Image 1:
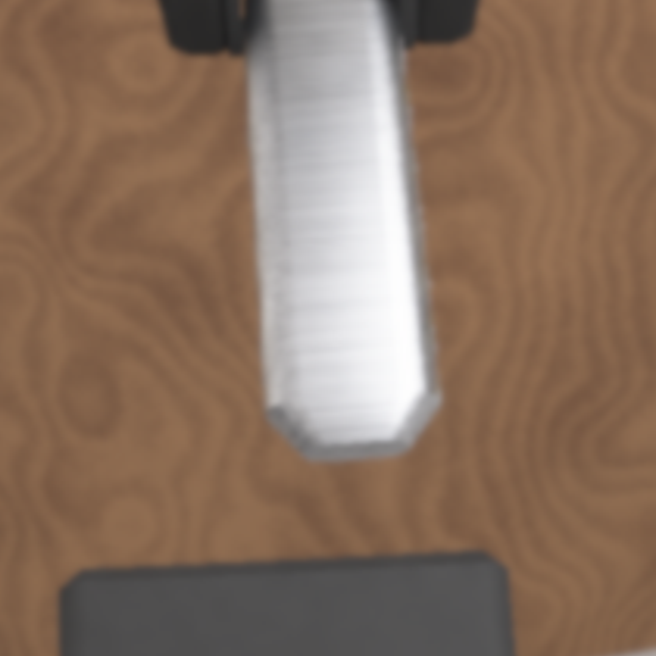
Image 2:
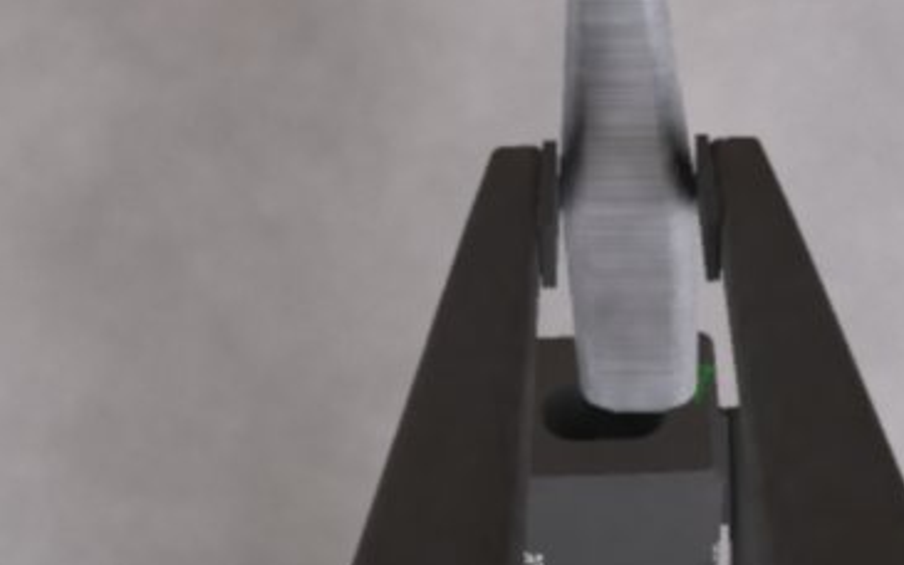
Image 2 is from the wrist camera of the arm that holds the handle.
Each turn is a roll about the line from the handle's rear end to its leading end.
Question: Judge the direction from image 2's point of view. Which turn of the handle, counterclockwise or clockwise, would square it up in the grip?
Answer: Counterclockwise
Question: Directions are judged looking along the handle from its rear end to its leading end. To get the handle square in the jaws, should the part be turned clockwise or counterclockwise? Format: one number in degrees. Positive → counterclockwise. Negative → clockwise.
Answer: 3
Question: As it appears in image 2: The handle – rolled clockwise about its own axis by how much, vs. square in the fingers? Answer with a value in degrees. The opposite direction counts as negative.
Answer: 3
